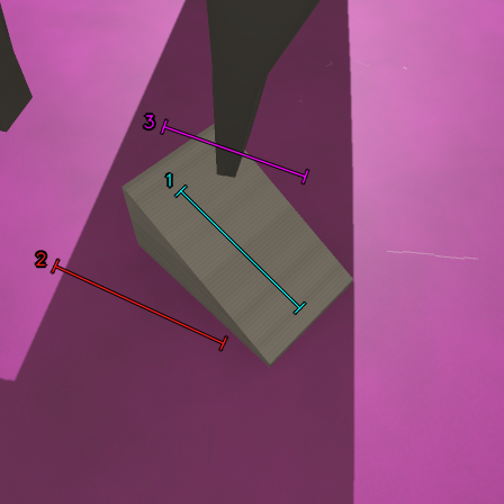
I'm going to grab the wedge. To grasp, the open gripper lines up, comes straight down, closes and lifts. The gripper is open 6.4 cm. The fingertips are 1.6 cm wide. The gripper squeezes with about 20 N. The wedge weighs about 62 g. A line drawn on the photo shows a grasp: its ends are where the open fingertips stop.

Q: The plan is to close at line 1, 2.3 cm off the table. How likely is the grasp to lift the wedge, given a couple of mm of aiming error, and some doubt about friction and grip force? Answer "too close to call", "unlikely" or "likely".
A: unlikely
